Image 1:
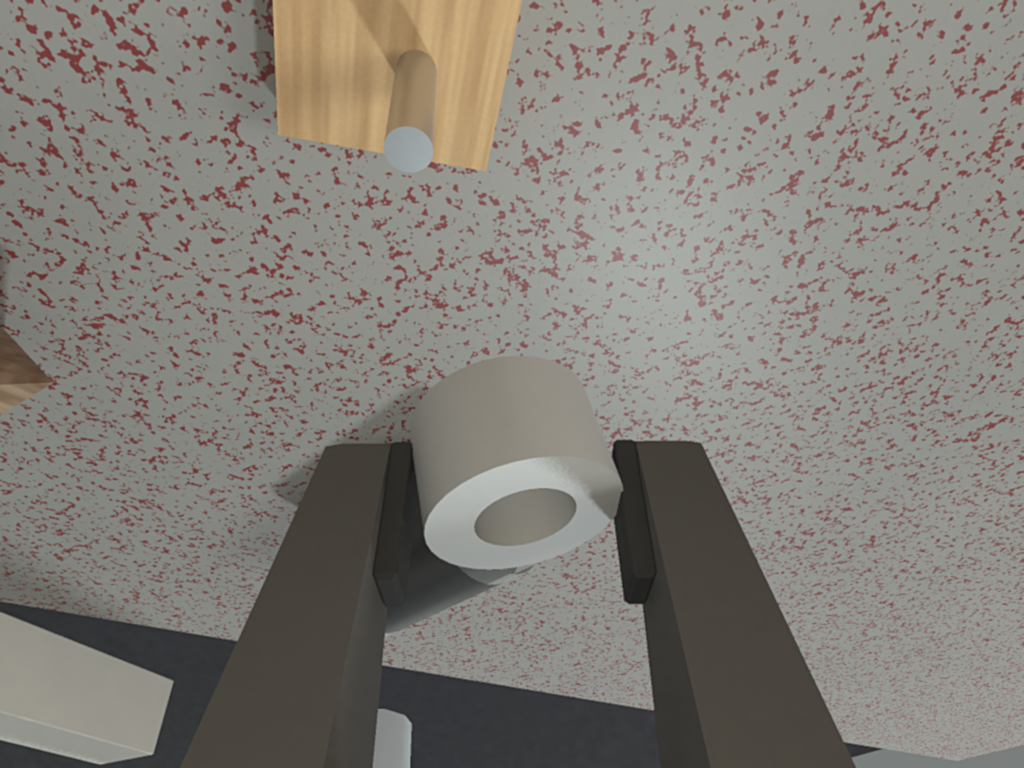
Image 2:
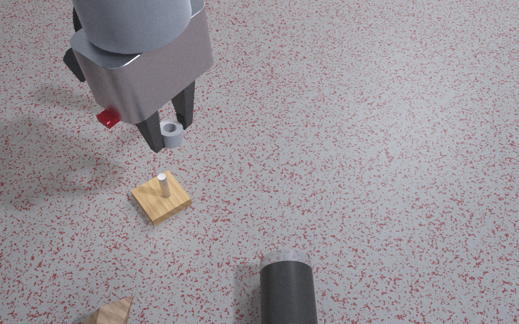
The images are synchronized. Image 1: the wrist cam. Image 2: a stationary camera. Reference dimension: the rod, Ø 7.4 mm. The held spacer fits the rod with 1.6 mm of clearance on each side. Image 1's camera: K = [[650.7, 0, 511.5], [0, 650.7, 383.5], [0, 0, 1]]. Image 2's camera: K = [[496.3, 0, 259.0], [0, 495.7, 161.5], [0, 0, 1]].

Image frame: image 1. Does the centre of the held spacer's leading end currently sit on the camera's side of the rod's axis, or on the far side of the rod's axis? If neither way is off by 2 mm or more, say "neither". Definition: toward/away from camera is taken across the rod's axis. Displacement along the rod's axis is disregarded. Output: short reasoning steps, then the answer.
Image 1: leading end at (499, 418), rod at (408, 150)
Image 2: leading end at (170, 140), rod at (161, 176)
Let g be the gap along the axis, d the offset away from image 1's camera, and s the offset to the right in image 1
s ≈ 12.2 mm
In image 1 it looks 27.0 mm out along the axis: 0.47 g + 0.87 d - 0.11 s = 27.0
In image 2 it looks 27.0 mm out along the axis: 0.62 g - 0.7 d + 0.35 s = 27.0
Solving: g = 45.6 mm, d = 7.9 mm
So: Far side
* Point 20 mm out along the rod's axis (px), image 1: (400, 226)
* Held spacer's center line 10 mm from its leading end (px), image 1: (518, 491)
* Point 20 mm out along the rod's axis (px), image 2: (157, 162)
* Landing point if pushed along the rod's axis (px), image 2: (178, 173)
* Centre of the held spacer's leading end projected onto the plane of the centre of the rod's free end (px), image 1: (487, 199)
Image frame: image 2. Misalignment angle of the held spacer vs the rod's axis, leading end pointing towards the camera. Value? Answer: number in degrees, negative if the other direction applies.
5
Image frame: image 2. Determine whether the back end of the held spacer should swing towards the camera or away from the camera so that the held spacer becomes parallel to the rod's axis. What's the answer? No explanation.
Towards
